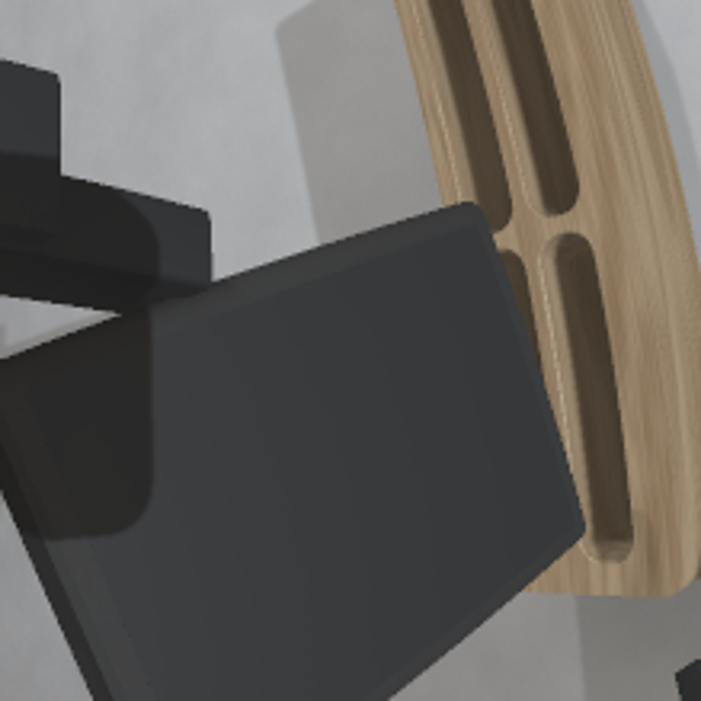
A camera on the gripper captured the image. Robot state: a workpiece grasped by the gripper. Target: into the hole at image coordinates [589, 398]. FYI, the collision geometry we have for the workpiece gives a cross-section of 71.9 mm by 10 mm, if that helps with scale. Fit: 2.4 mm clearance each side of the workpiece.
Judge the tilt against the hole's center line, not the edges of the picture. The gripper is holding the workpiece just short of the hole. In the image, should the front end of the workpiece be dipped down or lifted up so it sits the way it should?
down

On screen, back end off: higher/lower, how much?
Lower, 14°

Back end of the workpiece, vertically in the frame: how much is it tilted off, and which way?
14°, down

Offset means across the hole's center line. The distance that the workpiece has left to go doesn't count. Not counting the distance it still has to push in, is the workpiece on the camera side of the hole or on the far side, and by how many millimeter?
On the camera side, 4 mm.

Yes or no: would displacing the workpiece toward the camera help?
No

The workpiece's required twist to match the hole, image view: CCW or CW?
CW

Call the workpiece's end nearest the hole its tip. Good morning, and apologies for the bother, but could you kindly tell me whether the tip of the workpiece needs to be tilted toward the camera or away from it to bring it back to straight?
Away

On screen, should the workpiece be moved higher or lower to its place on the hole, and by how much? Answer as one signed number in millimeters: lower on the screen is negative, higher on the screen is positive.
-7 mm
